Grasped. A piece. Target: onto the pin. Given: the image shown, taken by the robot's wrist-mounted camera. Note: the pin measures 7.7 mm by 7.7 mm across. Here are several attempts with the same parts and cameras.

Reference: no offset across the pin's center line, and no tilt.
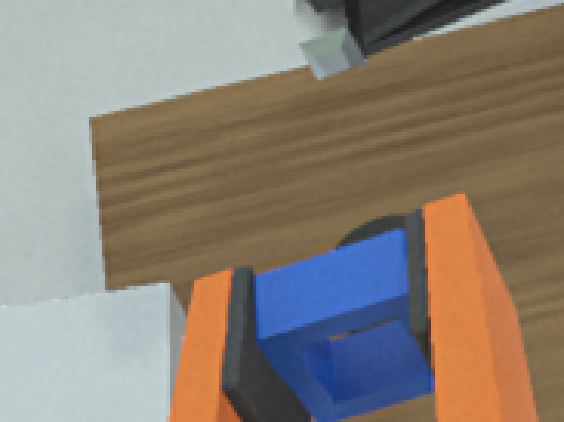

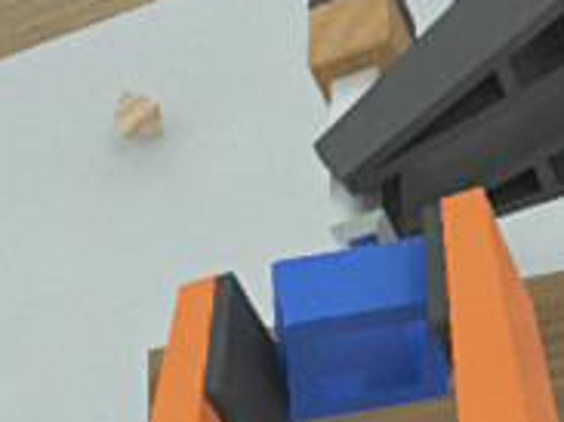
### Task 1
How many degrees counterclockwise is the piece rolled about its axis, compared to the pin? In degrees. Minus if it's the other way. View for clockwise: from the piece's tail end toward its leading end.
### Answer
-21
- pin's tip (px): [366, 247]

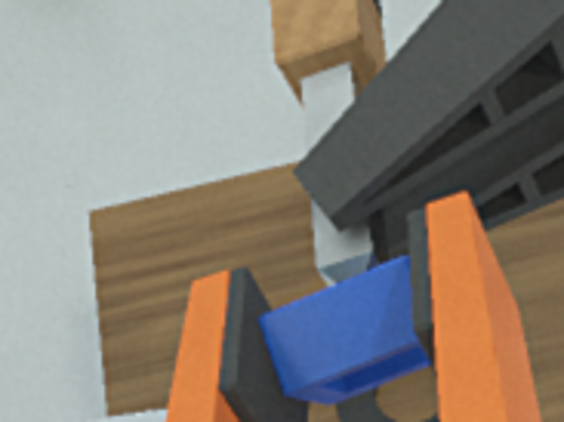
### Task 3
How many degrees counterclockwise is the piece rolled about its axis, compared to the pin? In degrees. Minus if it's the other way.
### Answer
0
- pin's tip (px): [356, 287]

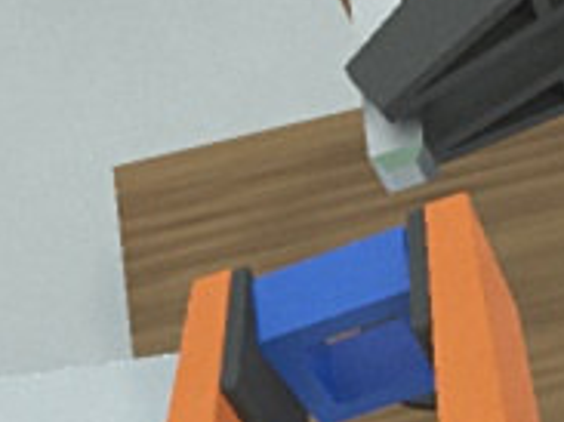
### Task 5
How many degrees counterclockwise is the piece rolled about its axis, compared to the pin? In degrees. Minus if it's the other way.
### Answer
0
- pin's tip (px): [407, 176]

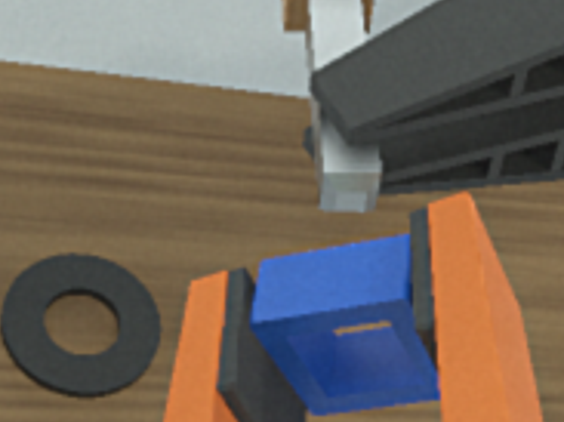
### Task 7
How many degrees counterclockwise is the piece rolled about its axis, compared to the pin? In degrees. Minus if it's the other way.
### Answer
28
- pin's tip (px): [350, 201]
